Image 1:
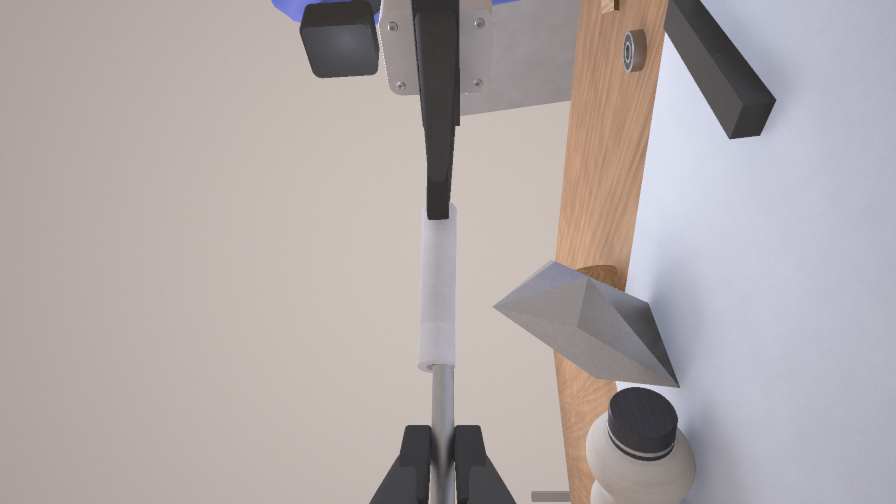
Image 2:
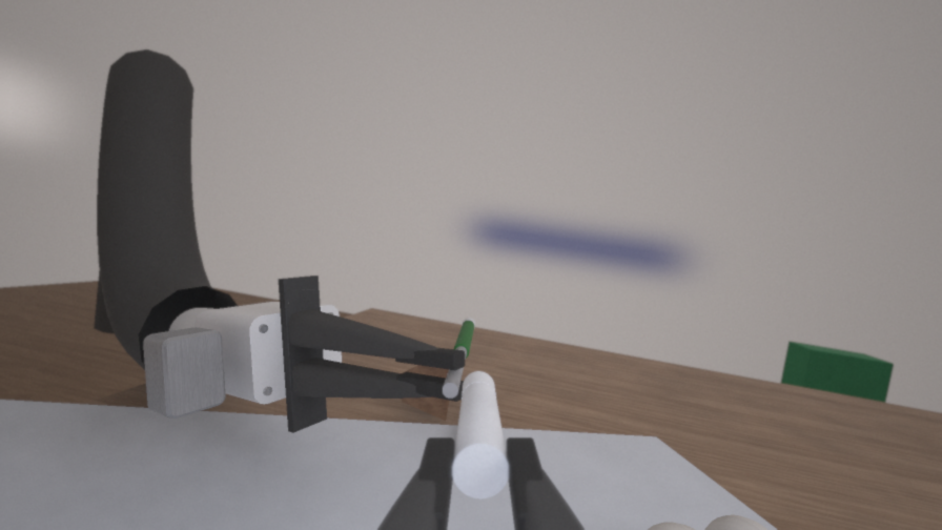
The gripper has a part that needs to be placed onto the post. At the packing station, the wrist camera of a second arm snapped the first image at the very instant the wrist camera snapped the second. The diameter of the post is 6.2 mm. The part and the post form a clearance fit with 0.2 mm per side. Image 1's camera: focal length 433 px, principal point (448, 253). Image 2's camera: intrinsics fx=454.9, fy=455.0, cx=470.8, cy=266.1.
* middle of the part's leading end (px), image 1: (436, 367)
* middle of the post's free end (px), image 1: (443, 367)
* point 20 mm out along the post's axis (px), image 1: (443, 304)
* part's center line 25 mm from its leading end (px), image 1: (437, 297)
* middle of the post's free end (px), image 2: (450, 390)
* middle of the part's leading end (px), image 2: (478, 386)
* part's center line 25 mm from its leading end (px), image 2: (479, 411)
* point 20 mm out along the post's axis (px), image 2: (445, 408)
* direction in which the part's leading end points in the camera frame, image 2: [0.01, -0.06, 1.00]
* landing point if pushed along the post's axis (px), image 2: (478, 384)
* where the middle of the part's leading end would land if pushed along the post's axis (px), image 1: (436, 377)
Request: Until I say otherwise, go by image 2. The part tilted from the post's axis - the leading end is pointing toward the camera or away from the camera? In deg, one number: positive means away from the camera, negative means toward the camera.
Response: -0.1
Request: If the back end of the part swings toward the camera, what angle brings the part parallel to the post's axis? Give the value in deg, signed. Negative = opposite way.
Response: 0.1
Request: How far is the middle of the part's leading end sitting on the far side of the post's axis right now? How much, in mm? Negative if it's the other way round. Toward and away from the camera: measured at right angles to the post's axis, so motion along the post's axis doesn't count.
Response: -4.6
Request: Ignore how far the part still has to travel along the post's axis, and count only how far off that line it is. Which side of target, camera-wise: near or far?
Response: Near.
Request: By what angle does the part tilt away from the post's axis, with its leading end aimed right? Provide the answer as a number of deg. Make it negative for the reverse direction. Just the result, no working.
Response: -2.1
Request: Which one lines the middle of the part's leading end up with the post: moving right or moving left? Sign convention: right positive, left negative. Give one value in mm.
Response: -10.5
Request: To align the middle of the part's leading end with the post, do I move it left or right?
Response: left
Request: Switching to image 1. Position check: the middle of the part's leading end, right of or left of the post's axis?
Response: left
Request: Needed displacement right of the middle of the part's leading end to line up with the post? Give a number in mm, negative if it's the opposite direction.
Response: 2.0
